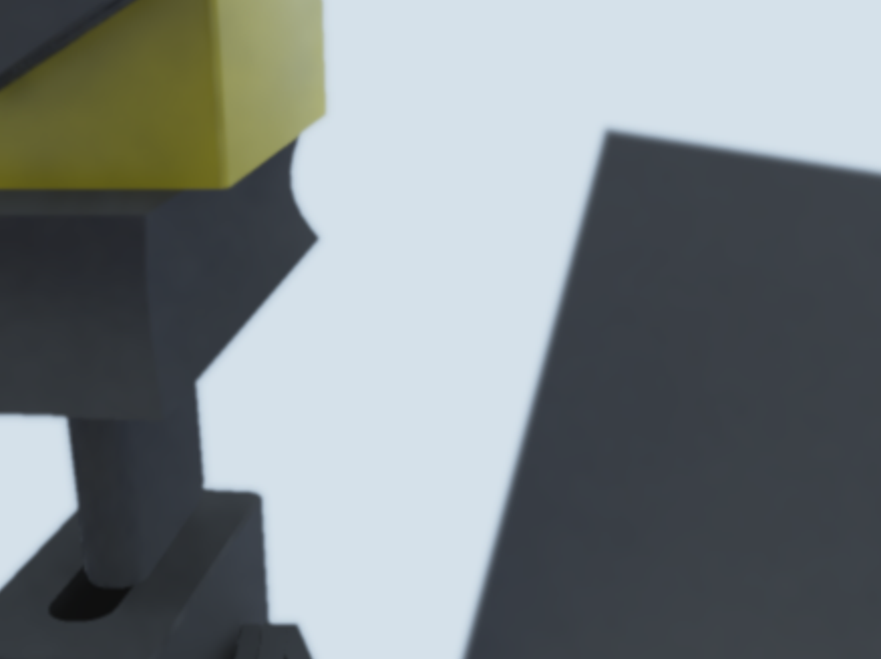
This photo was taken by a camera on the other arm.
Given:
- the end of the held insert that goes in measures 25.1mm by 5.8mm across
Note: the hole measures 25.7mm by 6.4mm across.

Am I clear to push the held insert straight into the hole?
Not yet. Shift the held insert 3.1 mm left. Then push it straight in.
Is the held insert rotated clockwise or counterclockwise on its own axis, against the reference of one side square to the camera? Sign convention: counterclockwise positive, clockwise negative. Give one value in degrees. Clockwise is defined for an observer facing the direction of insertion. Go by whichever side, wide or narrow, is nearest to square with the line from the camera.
-20
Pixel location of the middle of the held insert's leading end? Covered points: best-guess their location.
x=149, y=532
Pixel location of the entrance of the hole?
x=120, y=560
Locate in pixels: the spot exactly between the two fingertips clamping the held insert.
x=58, y=25
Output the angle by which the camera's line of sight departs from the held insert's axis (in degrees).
66
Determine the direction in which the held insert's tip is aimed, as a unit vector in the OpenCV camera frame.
[0.03, 0.91, 0.42]
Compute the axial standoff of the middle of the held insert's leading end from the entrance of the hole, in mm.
2.4
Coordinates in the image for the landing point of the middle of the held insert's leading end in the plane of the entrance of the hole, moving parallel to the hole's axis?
x=152, y=554
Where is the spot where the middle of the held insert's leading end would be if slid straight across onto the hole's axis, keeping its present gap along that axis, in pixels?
x=118, y=538
